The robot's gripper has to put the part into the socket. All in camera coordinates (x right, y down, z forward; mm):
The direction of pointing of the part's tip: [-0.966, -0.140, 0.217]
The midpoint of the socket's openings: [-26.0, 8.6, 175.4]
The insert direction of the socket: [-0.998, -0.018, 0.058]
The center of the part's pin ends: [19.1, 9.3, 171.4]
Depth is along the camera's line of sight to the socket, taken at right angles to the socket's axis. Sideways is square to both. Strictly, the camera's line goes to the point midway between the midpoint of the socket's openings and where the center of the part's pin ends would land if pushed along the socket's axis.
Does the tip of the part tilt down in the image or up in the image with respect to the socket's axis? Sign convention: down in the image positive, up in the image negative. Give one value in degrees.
-8
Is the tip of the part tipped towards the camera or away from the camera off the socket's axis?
away
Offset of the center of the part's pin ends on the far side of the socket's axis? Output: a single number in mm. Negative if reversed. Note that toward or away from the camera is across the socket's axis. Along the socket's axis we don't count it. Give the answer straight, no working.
-1
